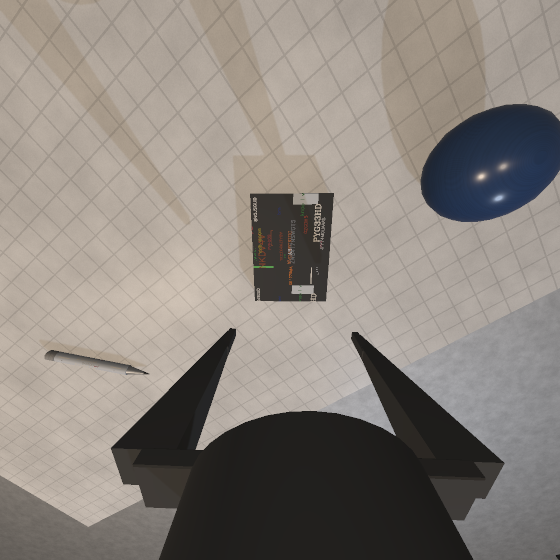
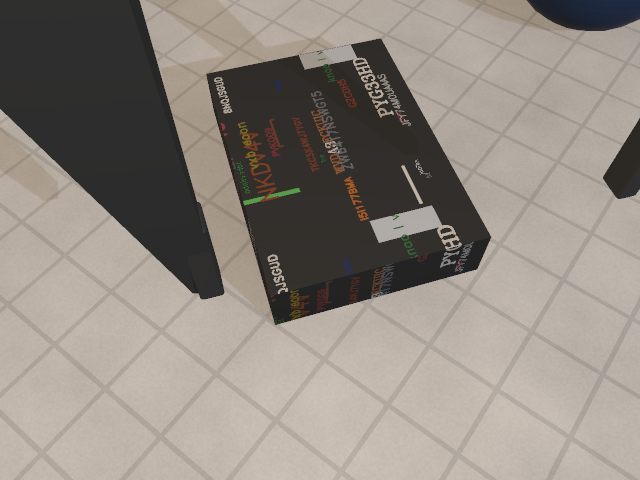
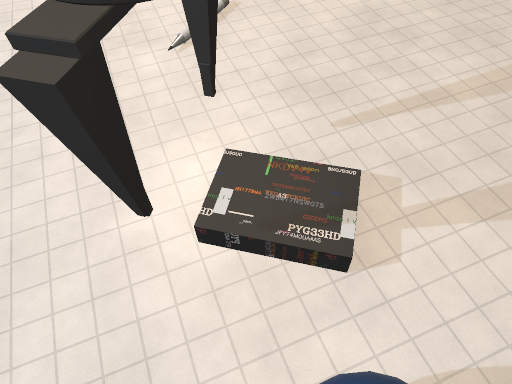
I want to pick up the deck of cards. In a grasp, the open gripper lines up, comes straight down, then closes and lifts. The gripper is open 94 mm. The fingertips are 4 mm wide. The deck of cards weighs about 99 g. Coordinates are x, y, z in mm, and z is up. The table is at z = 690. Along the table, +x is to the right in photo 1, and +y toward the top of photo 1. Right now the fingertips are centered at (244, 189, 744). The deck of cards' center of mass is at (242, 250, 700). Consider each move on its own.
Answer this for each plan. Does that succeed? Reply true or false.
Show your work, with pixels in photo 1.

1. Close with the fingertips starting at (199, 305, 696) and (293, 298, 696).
Open fingertips: (241, 184) and (350, 193)
Their height above the table: 6 mm
Way in: clear.
The fingers overlap it by 13 mm from their tips.
They only catch its edge, so the first finger pushes it aside.
Answer: false

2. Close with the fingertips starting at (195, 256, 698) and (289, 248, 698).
Open fingertips: (240, 242) and (341, 251)
Their height above the table: 8 mm
Way in: clear.
The fingers overlap it by 11 mm from their tips.
Width at the pads: 68 mm
Once gripped, the pads press on it about 5° from head-on.
Weight: about 99 g
Center of mass: (290, 249), 4 mm horizontally from the middle of where it's gripped
The pads can hold that.
Answer: true

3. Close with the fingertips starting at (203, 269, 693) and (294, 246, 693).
Open fingertips: (249, 227) and (345, 252)
Their height above the table: 3 mm
Way in: clear.
The fingers overlap it by 16 mm from their tips.
Width at the pads: 70 mm
Once gripped, the pads press on it about 10° from head-on.
Weight: about 99 g
Center of mass: (290, 249), 10 mm horizontally from the middle of where it's gripped
The pads can hold that.
Answer: true
